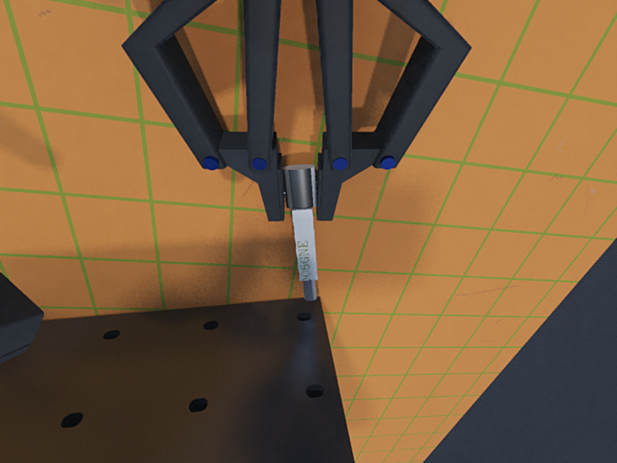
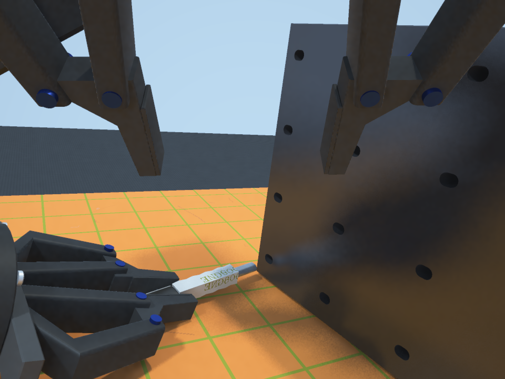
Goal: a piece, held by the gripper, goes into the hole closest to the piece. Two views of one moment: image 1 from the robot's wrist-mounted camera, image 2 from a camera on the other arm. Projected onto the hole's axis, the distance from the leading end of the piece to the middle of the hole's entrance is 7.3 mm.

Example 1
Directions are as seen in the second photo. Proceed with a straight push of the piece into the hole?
Not yet. Swing the piece's back end 5° toward the top of the picture, pivoting on its tip. Twist it 6° counterclockwise, as seen from its back end. Shift the piece 2.0 mm toward the top of the picture and 5.7 mm to the near side. Then slide it straight in.
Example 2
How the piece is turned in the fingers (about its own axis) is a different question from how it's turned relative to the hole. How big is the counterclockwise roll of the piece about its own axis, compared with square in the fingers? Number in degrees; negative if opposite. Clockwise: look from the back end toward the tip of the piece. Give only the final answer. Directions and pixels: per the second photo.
0
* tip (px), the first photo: (310, 297)
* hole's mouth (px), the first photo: (304, 316)
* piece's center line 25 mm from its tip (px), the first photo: (306, 255)
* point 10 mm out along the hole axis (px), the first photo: (304, 301)
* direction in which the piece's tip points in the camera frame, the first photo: [0.07, 0.84, 0.53]
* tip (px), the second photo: (253, 266)
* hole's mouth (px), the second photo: (268, 259)
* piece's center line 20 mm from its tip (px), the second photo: (224, 276)
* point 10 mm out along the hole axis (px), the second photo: (254, 262)
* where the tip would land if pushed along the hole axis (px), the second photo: (263, 264)
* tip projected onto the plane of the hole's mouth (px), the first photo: (310, 308)
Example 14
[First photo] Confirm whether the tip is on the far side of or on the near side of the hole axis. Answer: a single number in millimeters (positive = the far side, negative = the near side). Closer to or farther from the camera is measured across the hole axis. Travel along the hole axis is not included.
5.3
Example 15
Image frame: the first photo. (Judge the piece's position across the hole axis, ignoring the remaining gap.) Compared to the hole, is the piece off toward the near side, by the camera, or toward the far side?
Toward the far side, 5.3 mm.
